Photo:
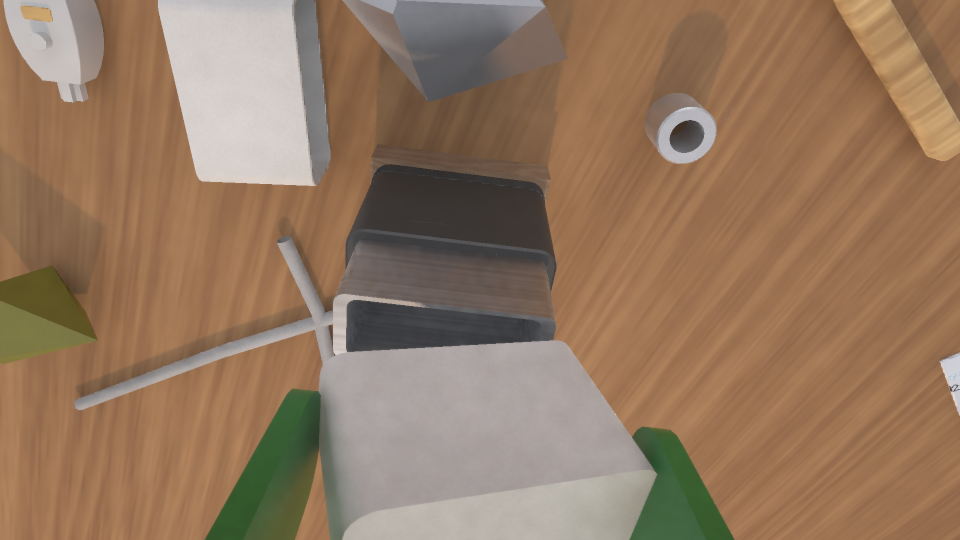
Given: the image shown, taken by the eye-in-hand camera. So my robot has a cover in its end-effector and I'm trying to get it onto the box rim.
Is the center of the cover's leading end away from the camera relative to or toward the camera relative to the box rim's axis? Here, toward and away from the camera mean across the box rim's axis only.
Away
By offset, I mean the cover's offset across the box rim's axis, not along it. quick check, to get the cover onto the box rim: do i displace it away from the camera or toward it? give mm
toward the camera, 3.5 mm
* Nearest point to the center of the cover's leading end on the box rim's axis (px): [438, 374]
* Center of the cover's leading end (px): [449, 388]
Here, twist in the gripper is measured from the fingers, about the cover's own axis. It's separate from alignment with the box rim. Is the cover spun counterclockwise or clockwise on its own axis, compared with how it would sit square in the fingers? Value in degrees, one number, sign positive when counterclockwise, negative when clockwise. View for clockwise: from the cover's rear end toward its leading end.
-3
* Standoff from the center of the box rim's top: 11.5 mm
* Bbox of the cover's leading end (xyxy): [315, 338, 574, 441]
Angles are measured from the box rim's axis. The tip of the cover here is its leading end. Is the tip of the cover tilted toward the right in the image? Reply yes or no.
no
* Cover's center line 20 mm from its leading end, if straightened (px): [442, 466]
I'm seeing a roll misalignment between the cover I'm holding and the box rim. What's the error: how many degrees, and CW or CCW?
3° CW
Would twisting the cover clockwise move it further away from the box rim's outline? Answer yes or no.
Yes
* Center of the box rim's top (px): [442, 339]
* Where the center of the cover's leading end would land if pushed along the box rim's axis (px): [452, 352]
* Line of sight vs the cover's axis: 47°
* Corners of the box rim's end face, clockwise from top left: [332, 292], [558, 318], [542, 381], [333, 358]
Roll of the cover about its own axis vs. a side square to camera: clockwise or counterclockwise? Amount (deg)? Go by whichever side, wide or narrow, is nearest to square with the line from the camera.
25° clockwise
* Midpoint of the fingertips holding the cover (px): [476, 434]
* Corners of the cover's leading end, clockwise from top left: [320, 352], [574, 338], [549, 415], [315, 441]
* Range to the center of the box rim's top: 12.9 cm
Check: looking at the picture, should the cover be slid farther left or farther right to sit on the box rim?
Farther left
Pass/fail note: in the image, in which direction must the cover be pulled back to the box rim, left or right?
Left
